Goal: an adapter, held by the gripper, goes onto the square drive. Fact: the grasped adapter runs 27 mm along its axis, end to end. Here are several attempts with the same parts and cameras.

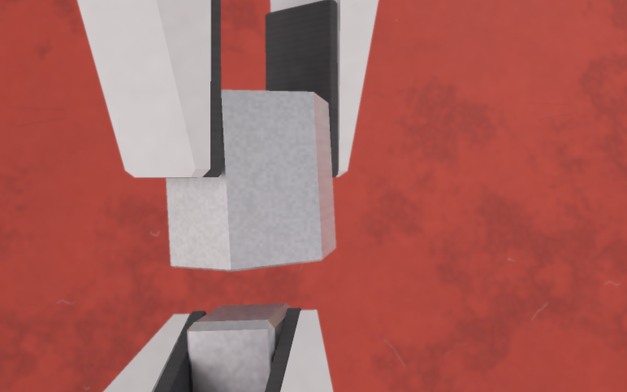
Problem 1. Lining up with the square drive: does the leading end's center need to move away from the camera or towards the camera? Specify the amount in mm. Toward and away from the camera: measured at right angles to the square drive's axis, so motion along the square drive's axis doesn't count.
11 mm towards

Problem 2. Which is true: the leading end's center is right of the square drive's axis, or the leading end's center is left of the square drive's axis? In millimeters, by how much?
3 mm right

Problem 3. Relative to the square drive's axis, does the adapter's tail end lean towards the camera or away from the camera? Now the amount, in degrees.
0°

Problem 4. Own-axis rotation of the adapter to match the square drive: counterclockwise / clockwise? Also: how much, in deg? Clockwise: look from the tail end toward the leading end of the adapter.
0°

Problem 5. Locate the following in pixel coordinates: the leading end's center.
(258, 257)

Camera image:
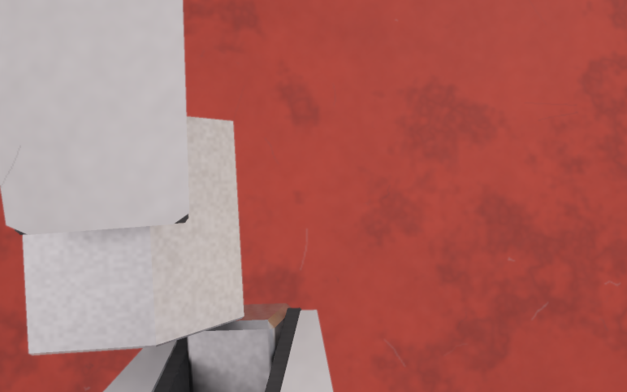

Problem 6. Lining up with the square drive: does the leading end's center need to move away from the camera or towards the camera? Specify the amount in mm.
6 mm away

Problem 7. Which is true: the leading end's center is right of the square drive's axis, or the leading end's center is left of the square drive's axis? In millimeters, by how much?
14 mm left

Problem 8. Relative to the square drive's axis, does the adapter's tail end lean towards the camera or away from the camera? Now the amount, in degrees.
1° away

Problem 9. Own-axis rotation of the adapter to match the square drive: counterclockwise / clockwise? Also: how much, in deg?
35° clockwise

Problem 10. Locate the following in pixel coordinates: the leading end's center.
(138, 325)

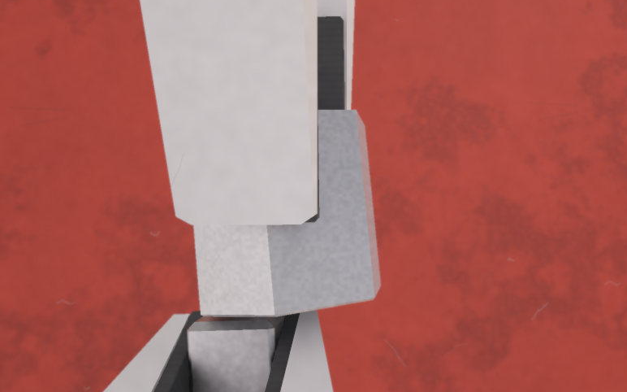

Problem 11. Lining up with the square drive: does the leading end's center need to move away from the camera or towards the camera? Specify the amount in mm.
2 mm away

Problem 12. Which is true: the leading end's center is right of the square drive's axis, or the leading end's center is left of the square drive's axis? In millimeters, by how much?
8 mm right

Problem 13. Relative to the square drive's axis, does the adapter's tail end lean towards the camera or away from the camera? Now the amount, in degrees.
5° away

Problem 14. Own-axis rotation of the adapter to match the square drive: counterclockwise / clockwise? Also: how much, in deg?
1° clockwise

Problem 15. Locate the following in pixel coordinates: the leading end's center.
(297, 300)

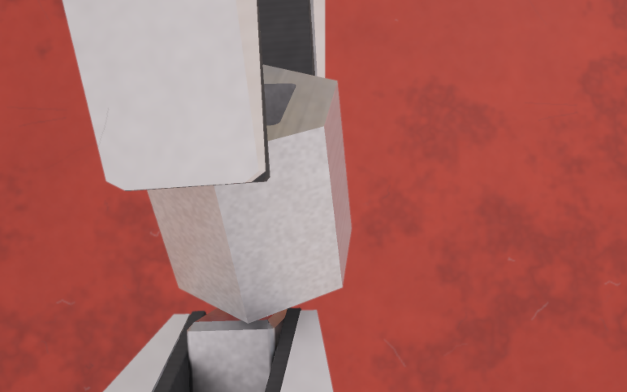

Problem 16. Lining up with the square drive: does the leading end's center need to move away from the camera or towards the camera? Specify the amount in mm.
3 mm towards

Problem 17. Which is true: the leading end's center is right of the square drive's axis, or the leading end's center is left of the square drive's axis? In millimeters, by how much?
5 mm right

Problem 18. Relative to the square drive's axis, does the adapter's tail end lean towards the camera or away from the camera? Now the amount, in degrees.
32° towards

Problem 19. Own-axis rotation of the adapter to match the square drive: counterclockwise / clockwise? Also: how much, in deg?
0°

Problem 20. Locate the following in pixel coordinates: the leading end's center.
(270, 257)

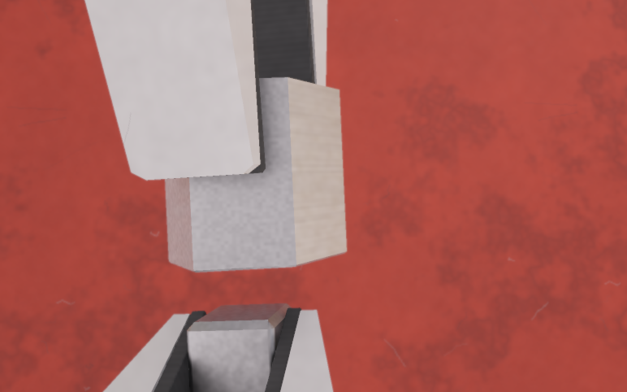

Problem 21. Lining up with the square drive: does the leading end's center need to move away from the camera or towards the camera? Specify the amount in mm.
5 mm towards

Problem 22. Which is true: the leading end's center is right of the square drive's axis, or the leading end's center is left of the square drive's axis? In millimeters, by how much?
3 mm right

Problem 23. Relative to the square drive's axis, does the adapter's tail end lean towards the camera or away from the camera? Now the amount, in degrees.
0°

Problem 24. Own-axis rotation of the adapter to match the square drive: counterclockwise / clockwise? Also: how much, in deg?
22° counterclockwise

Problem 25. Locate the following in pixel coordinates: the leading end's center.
(258, 258)

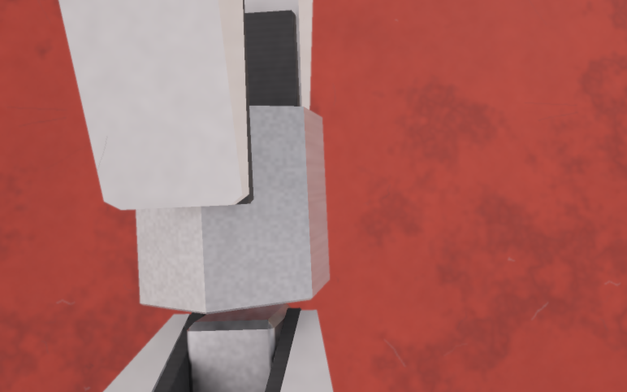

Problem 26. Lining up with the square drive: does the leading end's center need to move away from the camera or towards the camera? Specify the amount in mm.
0 mm

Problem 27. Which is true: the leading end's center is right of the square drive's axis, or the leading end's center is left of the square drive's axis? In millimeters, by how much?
0 mm

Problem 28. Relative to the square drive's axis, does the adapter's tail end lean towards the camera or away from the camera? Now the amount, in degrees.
0°

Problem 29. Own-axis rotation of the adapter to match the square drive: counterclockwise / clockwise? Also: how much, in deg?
0°

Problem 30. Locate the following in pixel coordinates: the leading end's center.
(242, 292)

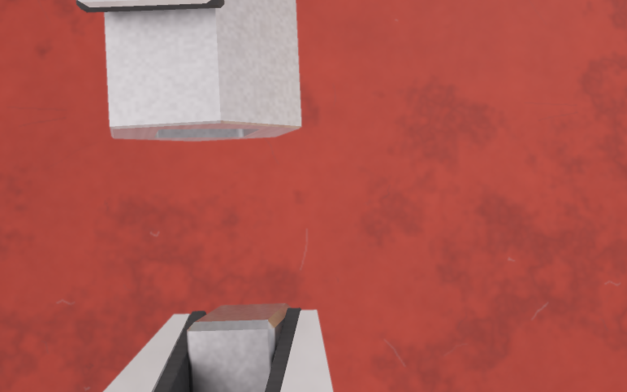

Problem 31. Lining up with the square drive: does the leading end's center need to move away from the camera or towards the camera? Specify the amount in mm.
3 mm away

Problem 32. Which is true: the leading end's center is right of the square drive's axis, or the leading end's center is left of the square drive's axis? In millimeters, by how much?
4 mm left

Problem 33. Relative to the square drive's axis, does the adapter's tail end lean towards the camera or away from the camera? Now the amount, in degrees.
0°

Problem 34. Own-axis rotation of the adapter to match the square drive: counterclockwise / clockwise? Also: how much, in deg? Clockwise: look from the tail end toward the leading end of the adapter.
29° clockwise

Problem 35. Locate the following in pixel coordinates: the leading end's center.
(205, 133)

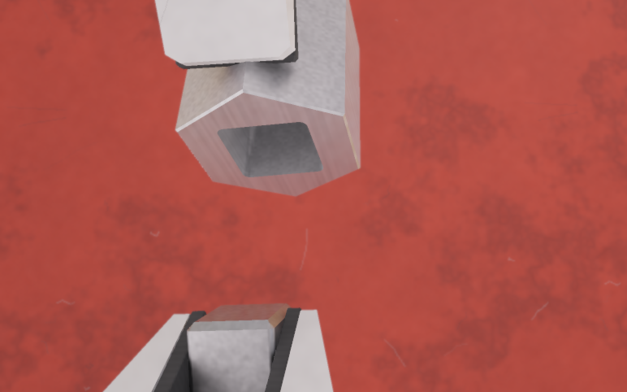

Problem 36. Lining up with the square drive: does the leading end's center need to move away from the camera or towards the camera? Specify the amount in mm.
1 mm away

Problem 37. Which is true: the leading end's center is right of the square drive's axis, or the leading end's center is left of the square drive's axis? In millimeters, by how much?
6 mm right

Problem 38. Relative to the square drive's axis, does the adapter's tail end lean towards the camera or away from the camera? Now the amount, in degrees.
31° away

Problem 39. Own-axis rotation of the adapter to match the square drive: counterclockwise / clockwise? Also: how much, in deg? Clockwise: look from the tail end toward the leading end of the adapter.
1° counterclockwise

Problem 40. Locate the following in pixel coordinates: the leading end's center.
(273, 151)
